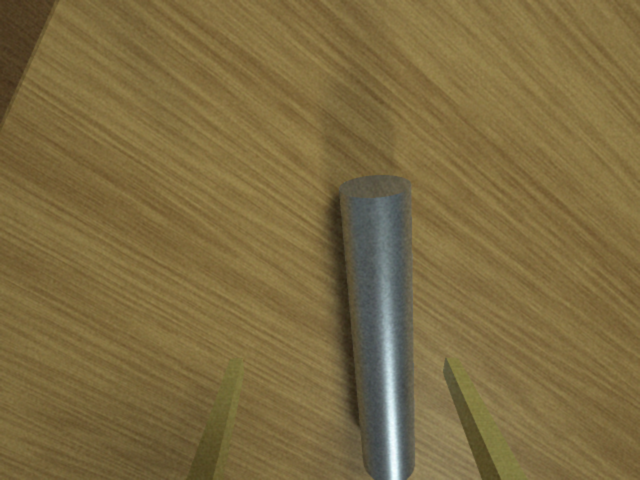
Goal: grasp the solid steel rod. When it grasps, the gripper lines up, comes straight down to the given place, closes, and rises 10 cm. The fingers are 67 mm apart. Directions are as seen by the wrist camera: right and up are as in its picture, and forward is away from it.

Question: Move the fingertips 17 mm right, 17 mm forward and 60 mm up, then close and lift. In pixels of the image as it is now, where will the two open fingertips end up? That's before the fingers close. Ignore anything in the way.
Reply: (298, 190) and (477, 191)

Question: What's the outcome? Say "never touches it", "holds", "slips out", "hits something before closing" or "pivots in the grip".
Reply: pivots in the grip

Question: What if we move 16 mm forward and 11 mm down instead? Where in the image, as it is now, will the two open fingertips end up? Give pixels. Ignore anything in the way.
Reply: (251, 381) and (431, 380)

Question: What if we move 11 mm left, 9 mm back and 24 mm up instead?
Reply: (203, 297) and (418, 297)

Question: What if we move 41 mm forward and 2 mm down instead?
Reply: (260, 342) and (416, 342)

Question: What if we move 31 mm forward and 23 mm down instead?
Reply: (257, 398) and (421, 397)

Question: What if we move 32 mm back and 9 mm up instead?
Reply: (221, 364) and (479, 363)

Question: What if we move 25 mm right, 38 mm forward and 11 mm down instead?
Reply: (318, 364) and (476, 363)
